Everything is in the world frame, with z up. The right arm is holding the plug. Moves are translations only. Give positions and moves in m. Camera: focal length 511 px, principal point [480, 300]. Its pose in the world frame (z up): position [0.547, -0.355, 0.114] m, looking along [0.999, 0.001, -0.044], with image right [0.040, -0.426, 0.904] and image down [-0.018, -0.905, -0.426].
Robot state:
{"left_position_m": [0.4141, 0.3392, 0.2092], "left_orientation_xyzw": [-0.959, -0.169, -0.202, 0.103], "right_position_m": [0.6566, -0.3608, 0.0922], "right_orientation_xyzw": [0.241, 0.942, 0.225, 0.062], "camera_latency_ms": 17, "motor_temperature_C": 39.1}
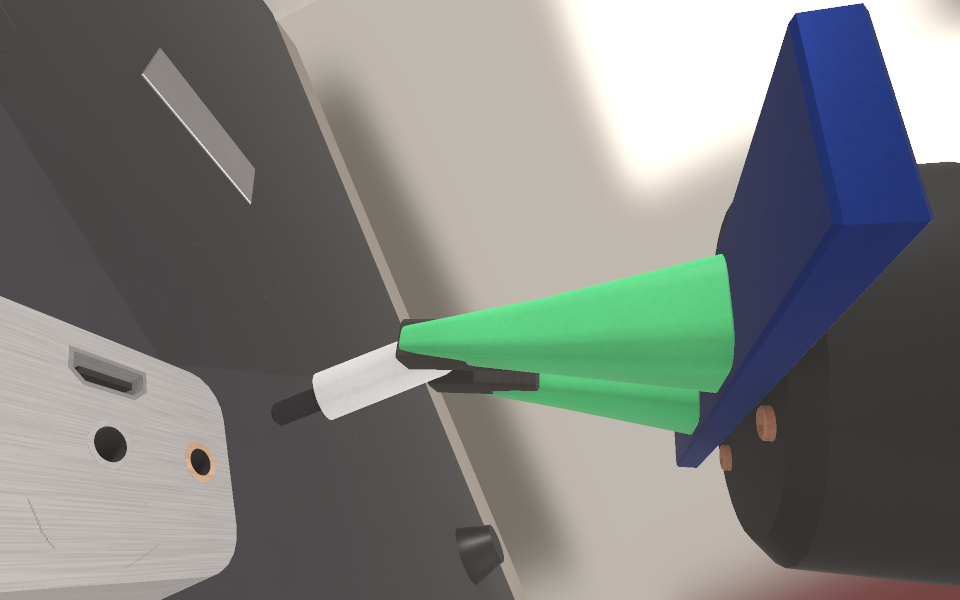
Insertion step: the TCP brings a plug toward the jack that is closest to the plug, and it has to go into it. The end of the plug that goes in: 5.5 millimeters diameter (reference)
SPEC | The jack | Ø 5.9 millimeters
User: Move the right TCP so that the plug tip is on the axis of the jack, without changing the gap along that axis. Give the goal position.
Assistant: [0.6537, -0.3628, 0.0922]

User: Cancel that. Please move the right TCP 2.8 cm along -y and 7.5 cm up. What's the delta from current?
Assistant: [0.0000, -0.0280, 0.0750]
